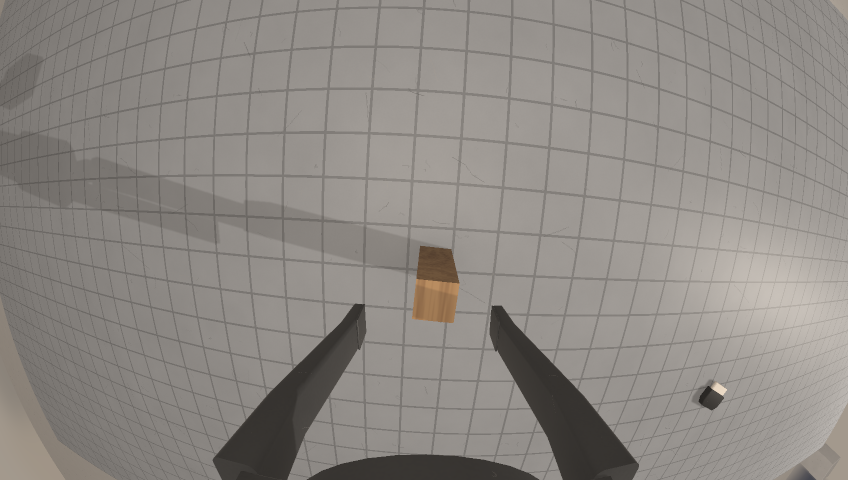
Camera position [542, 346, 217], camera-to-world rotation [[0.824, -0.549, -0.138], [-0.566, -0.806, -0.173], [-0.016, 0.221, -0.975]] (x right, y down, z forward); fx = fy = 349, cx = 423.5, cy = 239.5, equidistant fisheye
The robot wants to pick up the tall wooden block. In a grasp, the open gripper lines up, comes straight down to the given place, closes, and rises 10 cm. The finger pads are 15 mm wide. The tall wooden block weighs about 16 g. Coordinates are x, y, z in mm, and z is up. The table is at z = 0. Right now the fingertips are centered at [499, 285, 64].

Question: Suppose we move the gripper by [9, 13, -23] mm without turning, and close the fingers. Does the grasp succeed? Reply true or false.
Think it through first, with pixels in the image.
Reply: Open fingertips: [372, 274] and [485, 275]
Their height above the table: 41 mm
Way in: clear.
The fingers overlap it by 24 mm from their tips.
Width at the pads: 21 mm
Once gripped, the pads press on it head-on.
Weight: about 16 g
Center of mass: [434, 279], 6 mm horizontally from the middle of where it's gripped
The pads can hold that.
Answer: true
